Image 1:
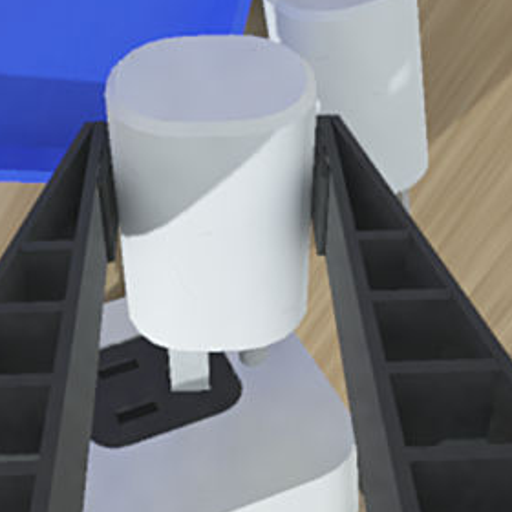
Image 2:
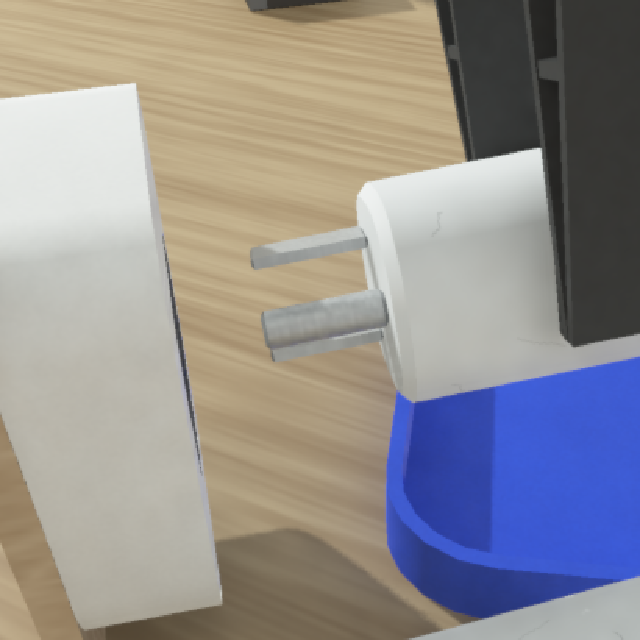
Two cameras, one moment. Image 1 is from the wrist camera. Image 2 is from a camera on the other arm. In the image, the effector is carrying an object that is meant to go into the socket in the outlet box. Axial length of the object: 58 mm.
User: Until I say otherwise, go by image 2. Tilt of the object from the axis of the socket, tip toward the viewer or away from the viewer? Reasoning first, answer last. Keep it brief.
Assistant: Tip at [261, 316]
30 mm back along its center line: [492, 270]
If it were straight, that would be at [488, 282]
The difference has a component of 7.0 px toward the viewer
At about 2.41 px/mm, that's 7.0 / 2.41 = 2.9 mm
Its tail end leans asin(2.9 / 30) = 6° that way, so its tip points away from the viewer
Final answer: Away

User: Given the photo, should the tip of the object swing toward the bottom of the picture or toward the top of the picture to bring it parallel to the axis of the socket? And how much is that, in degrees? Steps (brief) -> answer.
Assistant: Tip at [261, 316]
30 mm back along its center line: [492, 270]
If it were straight, that would be at [488, 282]
The difference has a component of 10.9 px toward the top of the picture
At about 7.79 px/mm, that's 10.9 / 7.79 = 1.4 mm
Its tail end leans asin(1.4 / 30) = 3° that way, so its tip points toward the bottom of the picture
Final answer: Up, 3 degrees

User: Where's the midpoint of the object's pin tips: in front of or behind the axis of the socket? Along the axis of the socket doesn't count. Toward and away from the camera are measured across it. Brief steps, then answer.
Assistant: Image 2: tip at [261, 316], socket at [182, 353]
Image 1: tip at [219, 359], socket at [153, 380]
Let g be the gap along the axis, d the offset away from image 2's camera, and s the offset downward in image 2
s ≈ -3.2 mm
In image 2 it looks 10.6 mm out along the axis: 1.0 g + 0.02 d = 10.6
In image 1 it looks 12.2 mm across the axis (right is positive): -0.88 d + 0.47 s = 12.2
Solving: g = 10.9 mm, d = -15.6 mm
Final answer: In front

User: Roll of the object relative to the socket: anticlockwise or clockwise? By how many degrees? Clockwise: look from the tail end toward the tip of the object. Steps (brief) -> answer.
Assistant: Across its tip, its midline runs from [250, 263] to [272, 368]
Matched to the socket, that would run from [251, 271] to [271, 359]
So it's rolled about 19° clockwise
Final answer: Clockwise, 19 degrees

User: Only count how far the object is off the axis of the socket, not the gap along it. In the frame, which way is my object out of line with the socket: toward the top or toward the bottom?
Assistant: top

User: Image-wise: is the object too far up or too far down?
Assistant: Too far up

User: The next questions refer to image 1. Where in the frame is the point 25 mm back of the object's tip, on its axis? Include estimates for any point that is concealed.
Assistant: [216, 253]

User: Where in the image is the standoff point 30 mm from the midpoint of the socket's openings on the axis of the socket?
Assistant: [129, 255]

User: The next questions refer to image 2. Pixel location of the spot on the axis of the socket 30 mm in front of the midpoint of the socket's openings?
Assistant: [387, 322]

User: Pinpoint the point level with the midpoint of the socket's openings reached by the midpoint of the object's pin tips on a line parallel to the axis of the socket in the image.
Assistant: [175, 329]

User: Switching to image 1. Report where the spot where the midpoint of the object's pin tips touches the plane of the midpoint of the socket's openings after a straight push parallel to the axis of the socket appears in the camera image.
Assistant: [225, 403]

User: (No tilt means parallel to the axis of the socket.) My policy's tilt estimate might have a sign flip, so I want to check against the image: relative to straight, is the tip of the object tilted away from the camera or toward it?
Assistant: The tip is tilted away from the camera.

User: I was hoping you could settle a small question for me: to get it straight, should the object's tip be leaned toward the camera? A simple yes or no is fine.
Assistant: Yes

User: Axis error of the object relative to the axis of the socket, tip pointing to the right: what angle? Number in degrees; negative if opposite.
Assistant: -4

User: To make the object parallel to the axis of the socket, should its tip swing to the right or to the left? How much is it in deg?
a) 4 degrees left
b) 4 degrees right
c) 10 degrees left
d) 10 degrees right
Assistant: b
